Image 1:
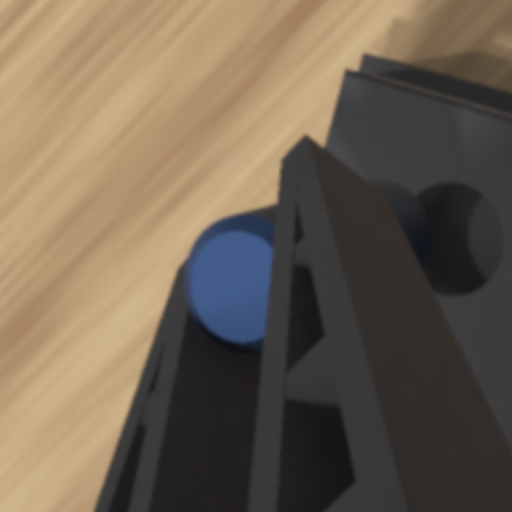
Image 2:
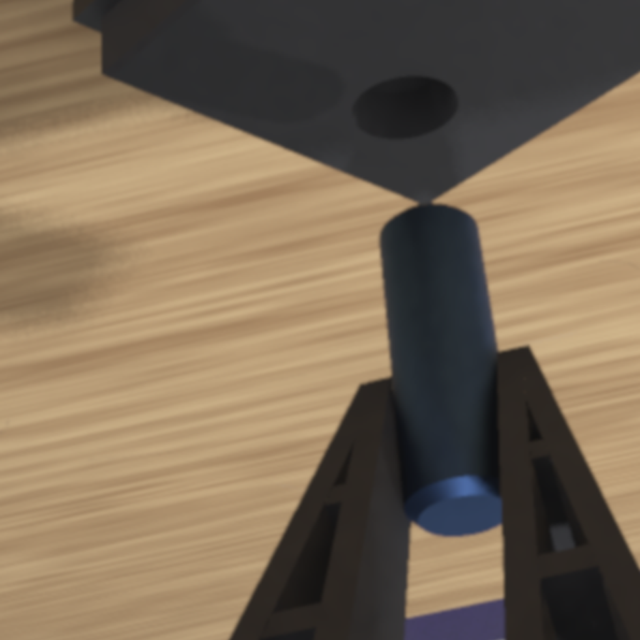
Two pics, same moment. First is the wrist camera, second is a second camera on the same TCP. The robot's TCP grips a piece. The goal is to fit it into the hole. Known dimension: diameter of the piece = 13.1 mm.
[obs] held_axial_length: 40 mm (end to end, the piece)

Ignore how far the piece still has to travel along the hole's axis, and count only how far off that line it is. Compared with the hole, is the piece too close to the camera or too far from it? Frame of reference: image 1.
Too far
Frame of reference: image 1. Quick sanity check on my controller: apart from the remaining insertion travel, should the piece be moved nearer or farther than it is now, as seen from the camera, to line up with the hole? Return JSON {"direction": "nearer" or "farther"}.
{"direction": "nearer"}
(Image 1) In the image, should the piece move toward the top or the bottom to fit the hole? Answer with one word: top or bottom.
bottom
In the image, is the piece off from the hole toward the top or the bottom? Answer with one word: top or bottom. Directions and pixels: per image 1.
top
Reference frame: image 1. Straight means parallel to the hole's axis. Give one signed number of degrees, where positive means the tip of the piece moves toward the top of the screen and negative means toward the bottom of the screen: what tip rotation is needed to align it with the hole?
-7
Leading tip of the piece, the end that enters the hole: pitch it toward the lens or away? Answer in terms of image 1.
Toward the lens
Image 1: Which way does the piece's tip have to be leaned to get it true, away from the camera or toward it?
Toward
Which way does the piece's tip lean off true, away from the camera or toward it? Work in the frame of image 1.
Away
